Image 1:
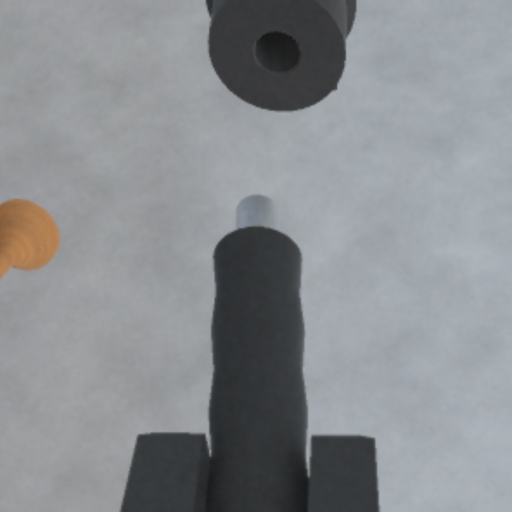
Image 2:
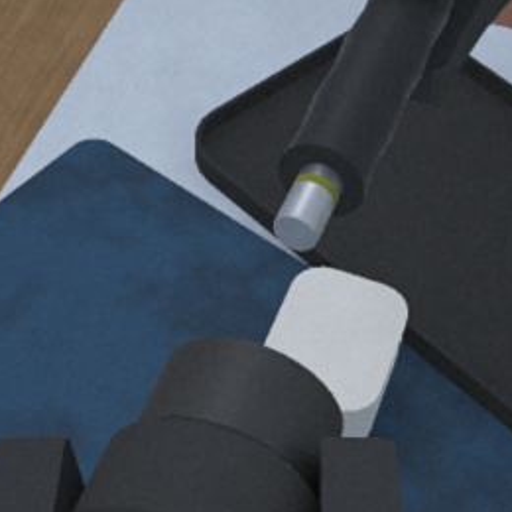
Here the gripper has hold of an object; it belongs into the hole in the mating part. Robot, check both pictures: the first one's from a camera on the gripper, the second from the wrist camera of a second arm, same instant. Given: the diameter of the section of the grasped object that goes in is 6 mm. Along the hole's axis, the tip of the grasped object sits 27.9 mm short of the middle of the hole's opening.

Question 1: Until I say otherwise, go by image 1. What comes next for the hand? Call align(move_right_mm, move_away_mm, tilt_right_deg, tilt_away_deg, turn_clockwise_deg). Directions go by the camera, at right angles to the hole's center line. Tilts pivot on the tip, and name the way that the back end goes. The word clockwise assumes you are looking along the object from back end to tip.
align(1.0, -4.3, -3, 4, 0)
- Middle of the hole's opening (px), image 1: (277, 53)
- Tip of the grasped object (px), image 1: (257, 210)
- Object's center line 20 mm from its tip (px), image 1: (258, 319)
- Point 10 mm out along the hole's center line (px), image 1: (273, 98)
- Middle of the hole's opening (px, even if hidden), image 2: (252, 403)
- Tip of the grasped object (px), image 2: (294, 234)
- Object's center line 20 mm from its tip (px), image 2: (347, 128)
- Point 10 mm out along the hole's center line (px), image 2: (281, 336)
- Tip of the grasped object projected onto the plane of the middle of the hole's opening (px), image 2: (218, 403)
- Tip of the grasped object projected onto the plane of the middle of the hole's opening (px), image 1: (268, 77)
